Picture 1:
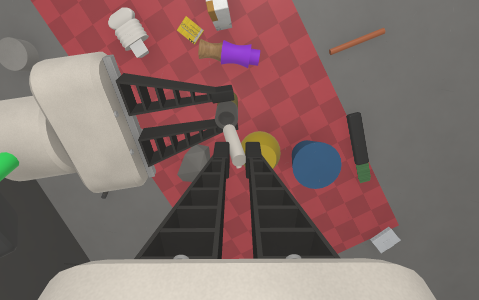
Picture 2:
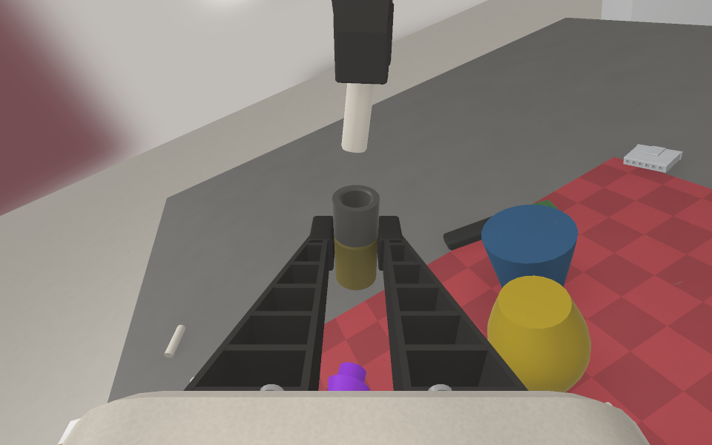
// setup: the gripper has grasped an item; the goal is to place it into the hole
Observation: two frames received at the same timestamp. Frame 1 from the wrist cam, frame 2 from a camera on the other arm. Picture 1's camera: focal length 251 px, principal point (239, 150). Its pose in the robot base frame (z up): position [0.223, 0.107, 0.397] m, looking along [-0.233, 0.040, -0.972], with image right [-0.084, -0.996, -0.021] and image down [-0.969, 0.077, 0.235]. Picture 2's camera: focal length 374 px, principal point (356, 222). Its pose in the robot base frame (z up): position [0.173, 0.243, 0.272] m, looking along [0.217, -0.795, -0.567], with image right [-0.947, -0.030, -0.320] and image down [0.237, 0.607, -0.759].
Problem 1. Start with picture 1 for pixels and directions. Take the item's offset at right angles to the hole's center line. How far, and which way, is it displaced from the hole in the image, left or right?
2.4 mm right
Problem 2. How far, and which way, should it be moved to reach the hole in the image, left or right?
2.4 mm left
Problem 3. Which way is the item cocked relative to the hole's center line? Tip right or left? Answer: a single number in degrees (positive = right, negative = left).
-12
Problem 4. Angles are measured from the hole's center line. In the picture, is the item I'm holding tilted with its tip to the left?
Yes
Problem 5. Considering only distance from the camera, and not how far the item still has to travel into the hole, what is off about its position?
It is too close to the camera
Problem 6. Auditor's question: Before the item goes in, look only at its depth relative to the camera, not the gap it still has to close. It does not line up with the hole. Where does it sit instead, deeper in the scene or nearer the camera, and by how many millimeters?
Nearer the camera, 1.3 mm
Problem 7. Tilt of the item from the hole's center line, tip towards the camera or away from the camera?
towards
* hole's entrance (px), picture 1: (226, 119)
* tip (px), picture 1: (228, 129)
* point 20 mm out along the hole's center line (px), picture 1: (225, 131)
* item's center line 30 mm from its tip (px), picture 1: (237, 154)
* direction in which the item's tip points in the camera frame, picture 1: [-0.21, -0.59, 0.78]
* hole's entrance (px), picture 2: (355, 197)
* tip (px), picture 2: (353, 149)
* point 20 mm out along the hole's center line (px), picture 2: (355, 150)
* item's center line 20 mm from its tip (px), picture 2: (360, 91)
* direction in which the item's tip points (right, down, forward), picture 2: [-0.11, 0.89, 0.44]
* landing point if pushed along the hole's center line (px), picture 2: (353, 193)
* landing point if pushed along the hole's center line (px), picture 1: (229, 118)
